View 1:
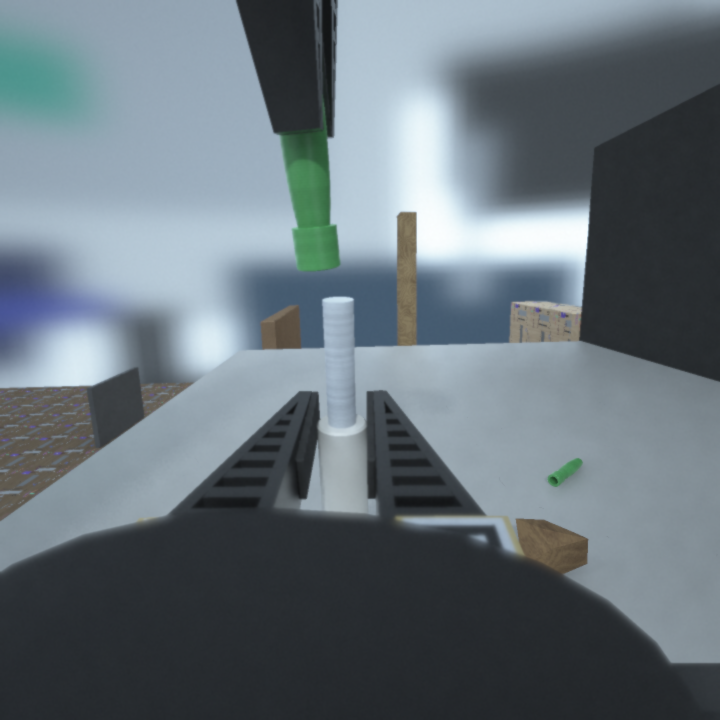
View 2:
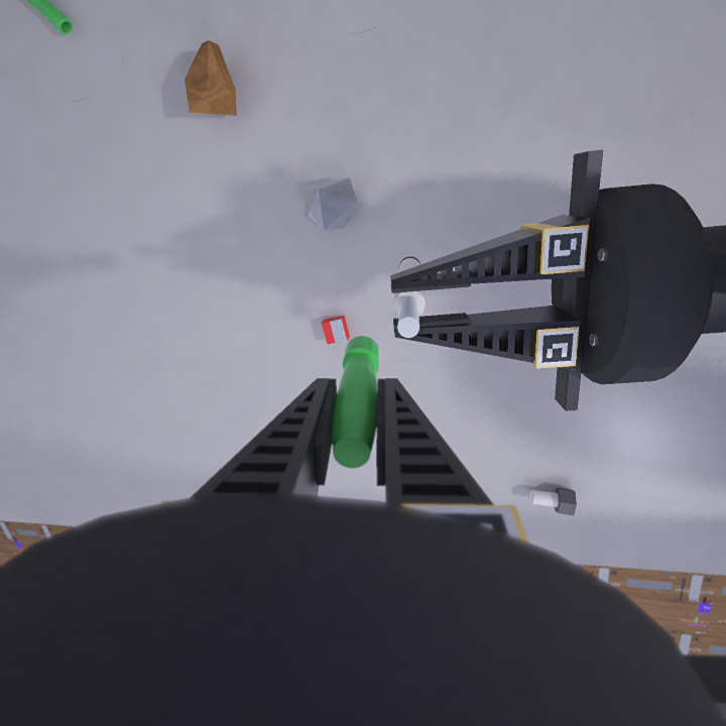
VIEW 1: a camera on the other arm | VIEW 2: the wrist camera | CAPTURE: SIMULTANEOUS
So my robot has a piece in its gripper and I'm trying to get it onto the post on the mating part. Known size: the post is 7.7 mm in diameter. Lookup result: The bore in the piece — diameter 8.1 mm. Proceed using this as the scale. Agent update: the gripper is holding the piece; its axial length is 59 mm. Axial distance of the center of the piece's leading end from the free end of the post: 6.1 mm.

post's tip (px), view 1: [337, 299]
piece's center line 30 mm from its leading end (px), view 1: [305, 149]
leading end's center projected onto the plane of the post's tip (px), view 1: [320, 289]
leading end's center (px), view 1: [319, 267]
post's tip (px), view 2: [408, 327]
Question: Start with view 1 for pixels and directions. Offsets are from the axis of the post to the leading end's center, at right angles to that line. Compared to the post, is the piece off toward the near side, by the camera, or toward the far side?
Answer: Toward the far side, 17.3 mm.
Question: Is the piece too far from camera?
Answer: Yes
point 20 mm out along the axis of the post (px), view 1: [335, 215]
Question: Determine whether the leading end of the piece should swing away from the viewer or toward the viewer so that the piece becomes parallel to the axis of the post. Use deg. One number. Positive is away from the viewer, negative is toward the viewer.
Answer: -3
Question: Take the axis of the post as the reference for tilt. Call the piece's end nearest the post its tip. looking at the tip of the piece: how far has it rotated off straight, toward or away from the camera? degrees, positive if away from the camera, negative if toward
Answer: +3°
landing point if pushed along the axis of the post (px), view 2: [364, 345]
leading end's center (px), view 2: [362, 351]
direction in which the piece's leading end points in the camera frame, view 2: [0.04, -0.42, 0.90]
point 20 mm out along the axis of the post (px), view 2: [408, 345]
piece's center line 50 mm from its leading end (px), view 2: [354, 430]
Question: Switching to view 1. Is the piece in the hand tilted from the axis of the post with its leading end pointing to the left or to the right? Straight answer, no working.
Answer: right
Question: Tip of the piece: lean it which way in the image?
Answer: Left
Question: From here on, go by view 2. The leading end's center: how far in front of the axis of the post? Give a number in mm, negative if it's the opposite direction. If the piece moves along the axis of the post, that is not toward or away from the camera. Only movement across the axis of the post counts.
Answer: -10.0
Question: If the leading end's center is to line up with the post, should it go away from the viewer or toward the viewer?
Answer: toward
